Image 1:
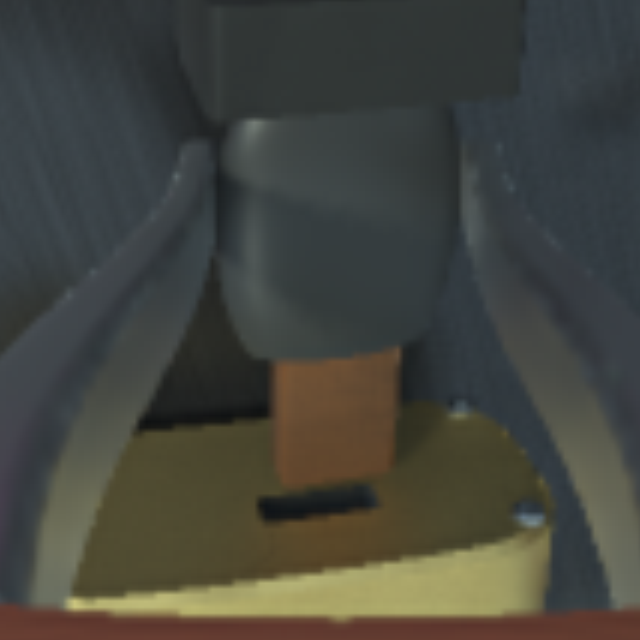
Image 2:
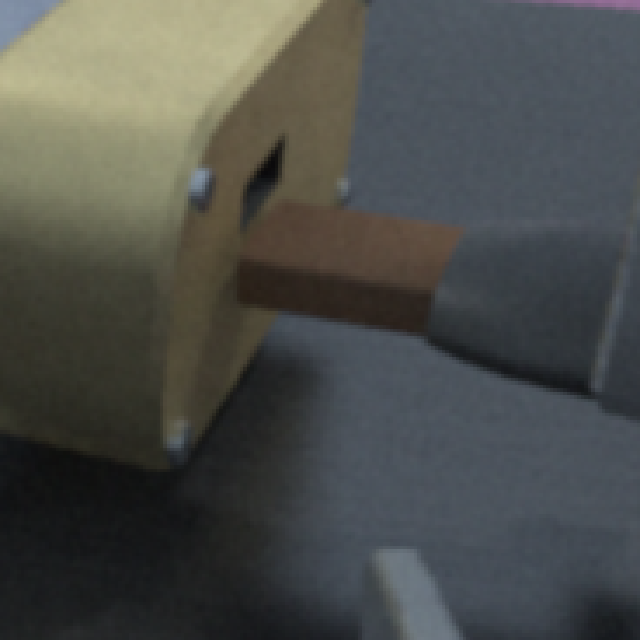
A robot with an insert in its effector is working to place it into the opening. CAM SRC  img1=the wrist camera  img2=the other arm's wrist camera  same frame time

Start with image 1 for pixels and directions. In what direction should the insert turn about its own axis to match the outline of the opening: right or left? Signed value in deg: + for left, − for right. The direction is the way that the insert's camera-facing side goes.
2
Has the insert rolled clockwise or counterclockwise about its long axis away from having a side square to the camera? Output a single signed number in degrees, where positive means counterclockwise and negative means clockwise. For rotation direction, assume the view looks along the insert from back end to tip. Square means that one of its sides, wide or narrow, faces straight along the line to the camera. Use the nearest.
17
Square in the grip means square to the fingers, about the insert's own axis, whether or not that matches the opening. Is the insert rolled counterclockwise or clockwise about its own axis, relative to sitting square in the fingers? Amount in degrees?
Counterclockwise, 16°
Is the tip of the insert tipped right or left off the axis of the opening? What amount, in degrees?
Left, 1°
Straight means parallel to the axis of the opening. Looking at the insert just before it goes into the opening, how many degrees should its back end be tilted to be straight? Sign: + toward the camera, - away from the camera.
-3°
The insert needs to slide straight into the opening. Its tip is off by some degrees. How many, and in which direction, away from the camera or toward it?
3 degrees, away from the camera.
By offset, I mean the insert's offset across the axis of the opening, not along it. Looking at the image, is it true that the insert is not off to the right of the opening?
No
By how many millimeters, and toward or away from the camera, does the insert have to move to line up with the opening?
6.2 mm toward the camera.
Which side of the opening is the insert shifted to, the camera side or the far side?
The far side, 6.2 mm.
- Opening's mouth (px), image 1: x=317, y=503
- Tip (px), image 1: x=333, y=469
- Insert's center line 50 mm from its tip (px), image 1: x=343, y=97
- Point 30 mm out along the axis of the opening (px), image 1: x=318, y=285
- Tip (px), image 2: x=257, y=250
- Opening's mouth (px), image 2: x=262, y=183
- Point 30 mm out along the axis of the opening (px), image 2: x=572, y=246
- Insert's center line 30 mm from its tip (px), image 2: x=570, y=302
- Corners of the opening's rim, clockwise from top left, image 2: x=286, y=130, x=281, y=180, x=238, y=238, x=243, y=185
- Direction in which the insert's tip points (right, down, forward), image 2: [-0.94, -0.16, 0.31]
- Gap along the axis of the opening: 1.0 mm
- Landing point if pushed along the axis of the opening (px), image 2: x=248, y=248
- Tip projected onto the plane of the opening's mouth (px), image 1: x=333, y=475
